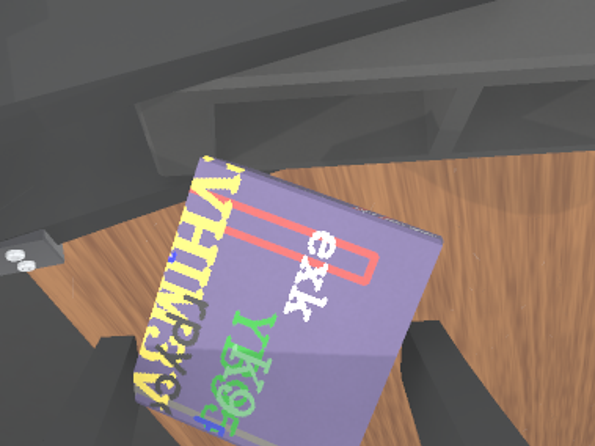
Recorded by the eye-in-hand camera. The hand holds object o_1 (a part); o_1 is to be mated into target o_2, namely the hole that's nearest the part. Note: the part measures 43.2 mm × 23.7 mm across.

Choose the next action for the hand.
Tilt the part's tail end 24.3° right and 24.3° toward the camera, pivoting on its leading end. Turn it 9.2° clockwise, as seen from its tail end. Move the part 0.013 m away from the camera. Then guide it straight in.

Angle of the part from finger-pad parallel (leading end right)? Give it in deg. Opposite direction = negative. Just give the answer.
22.0

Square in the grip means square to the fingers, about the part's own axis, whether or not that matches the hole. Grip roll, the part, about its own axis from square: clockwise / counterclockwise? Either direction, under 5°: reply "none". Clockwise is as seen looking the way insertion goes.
counterclockwise
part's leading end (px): (329, 197)
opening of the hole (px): (325, 131)
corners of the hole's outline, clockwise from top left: (205, 104), (457, 88), (428, 154), (216, 167)
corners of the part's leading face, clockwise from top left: (206, 155), (239, 164), (441, 236), (440, 239)
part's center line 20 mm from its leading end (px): (291, 301)
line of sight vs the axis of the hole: 62.8°
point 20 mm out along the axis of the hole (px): (331, 226)
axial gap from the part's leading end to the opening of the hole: 0.019 m
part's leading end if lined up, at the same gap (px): (331, 223)
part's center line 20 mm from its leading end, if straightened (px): (336, 305)
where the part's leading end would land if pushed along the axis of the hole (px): (323, 98)
